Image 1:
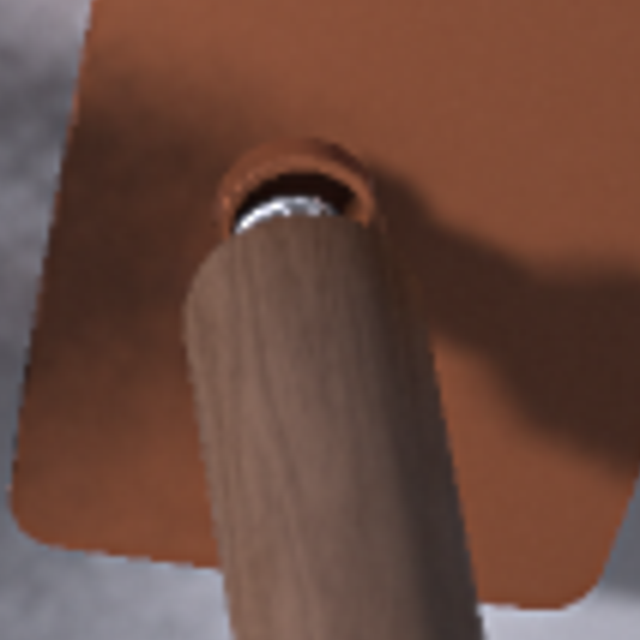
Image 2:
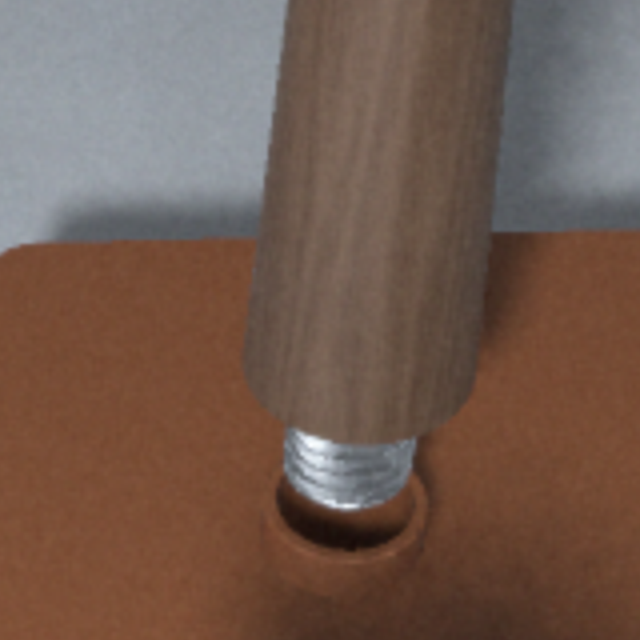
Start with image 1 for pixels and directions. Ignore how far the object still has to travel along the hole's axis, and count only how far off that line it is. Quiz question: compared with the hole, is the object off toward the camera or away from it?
Toward it
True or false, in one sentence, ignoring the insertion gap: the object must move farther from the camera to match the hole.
True, it must move farther from the camera.
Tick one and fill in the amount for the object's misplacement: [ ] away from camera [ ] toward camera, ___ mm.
Toward camera, 1.2 mm
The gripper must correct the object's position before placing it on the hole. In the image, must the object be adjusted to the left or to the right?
To the right
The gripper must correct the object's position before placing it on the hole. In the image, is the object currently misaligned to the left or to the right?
To the left
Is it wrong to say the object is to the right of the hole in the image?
Yes
